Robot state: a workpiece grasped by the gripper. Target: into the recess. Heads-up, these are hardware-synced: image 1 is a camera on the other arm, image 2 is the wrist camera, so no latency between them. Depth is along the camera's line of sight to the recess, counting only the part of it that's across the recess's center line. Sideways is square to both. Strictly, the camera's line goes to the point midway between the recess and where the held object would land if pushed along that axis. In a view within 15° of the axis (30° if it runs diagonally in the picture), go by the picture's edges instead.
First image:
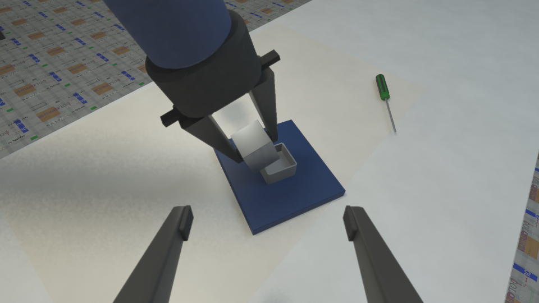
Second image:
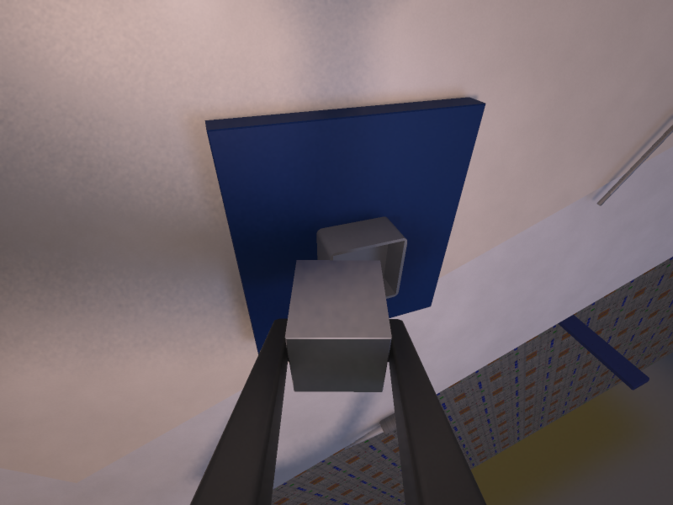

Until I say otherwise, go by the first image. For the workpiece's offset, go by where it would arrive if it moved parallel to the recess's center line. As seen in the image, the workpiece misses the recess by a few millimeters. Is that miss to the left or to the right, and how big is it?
To the left, 19.3 mm
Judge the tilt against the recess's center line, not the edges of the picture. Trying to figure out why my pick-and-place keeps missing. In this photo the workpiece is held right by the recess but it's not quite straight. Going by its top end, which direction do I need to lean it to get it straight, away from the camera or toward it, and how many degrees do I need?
Away from the camera, 11°
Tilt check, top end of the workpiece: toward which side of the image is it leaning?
Left
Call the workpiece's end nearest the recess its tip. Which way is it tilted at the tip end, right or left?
right
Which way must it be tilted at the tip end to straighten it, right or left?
left
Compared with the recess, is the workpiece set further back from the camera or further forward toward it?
Further forward
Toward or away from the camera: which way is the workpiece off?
Toward the camera
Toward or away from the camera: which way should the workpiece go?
Away from the camera
